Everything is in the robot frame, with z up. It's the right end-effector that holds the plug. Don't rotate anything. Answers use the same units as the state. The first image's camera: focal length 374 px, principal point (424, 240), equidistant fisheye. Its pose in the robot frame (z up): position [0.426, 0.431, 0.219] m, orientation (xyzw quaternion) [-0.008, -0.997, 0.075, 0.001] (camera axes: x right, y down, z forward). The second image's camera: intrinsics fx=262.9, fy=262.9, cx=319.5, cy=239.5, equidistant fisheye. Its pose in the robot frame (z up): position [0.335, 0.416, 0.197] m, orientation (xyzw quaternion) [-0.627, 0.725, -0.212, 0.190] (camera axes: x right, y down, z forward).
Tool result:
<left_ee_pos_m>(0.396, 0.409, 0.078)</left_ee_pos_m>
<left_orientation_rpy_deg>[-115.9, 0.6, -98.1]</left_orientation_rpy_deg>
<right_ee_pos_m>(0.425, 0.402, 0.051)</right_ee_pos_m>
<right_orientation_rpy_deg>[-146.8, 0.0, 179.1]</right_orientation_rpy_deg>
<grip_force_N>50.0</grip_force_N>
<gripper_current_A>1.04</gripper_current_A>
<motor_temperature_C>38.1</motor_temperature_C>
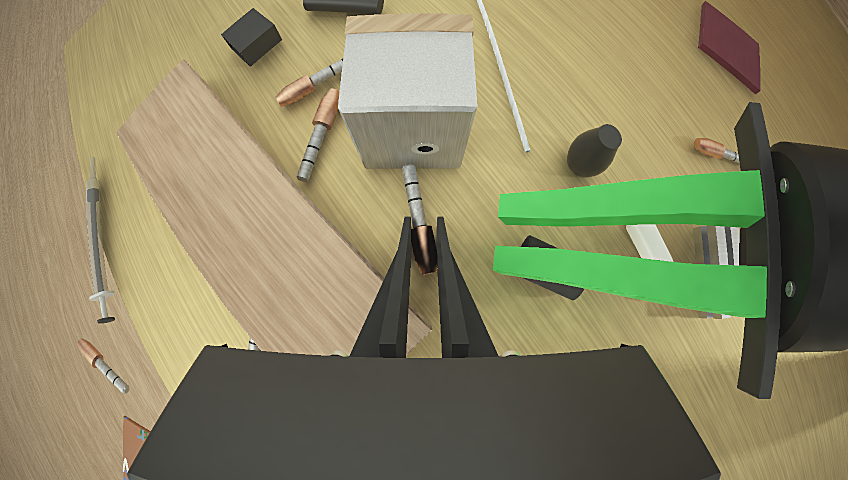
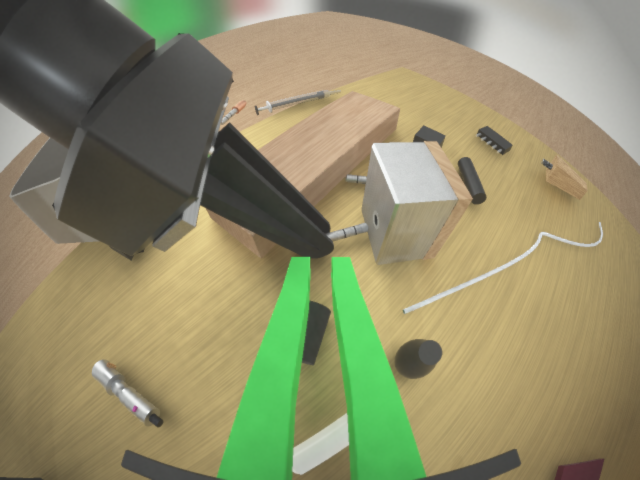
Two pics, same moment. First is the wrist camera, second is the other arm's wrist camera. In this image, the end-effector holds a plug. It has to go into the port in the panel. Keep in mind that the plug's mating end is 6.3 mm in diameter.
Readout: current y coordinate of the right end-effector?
0.402
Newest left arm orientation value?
[-115.9, 0.6, -98.1]
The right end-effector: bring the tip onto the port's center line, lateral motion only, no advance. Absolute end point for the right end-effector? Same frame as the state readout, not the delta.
(0.417, 0.402, 0.069)
